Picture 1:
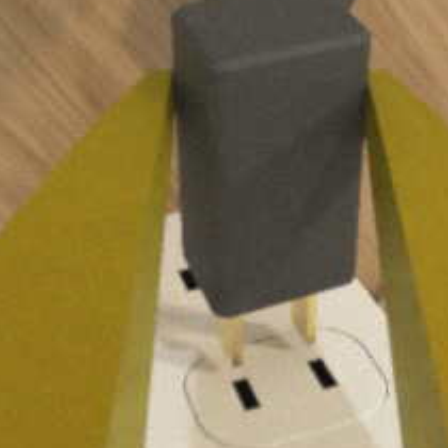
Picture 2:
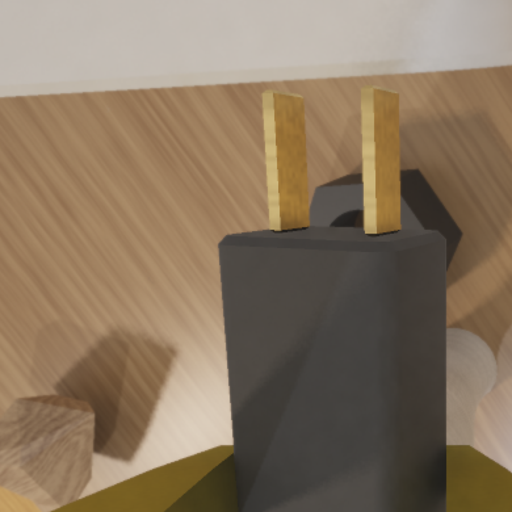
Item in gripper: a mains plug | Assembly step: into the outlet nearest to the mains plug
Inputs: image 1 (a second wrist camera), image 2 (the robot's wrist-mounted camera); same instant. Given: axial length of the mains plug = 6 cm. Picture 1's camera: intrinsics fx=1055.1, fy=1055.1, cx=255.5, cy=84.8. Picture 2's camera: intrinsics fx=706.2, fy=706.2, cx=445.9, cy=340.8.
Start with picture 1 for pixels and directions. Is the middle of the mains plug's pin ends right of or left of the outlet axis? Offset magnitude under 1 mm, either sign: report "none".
Left

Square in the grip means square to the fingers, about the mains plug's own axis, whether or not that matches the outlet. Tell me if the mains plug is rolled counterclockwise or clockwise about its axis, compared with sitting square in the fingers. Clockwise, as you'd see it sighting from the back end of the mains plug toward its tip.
Counterclockwise

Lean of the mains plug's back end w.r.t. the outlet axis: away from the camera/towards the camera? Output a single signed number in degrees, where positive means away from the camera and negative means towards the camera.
-9

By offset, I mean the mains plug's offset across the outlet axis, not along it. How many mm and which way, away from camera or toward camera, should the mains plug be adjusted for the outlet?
7.4 mm toward the camera.

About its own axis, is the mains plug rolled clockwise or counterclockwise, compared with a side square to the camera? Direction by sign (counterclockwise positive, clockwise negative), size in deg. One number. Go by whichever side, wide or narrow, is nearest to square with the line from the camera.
23

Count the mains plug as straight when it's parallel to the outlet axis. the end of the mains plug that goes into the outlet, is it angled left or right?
left

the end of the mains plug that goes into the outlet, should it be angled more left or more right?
right
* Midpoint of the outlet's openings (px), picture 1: [284, 383]
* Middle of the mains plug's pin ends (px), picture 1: [267, 343]
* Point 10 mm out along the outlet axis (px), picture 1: [281, 331]
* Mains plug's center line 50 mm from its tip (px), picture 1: [269, 80]
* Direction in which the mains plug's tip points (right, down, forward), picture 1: [0.00, 0.85, 0.53]
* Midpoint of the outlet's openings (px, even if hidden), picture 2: [292, 71]
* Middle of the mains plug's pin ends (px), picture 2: [330, 90]
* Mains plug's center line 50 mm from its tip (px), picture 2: [345, 493]
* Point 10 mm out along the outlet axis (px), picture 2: [305, 169]
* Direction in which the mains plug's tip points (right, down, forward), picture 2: [0.00, -0.97, -0.24]
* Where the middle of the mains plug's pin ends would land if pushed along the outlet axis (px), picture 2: [327, 68]
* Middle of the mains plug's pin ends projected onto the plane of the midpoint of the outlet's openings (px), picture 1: [267, 354]
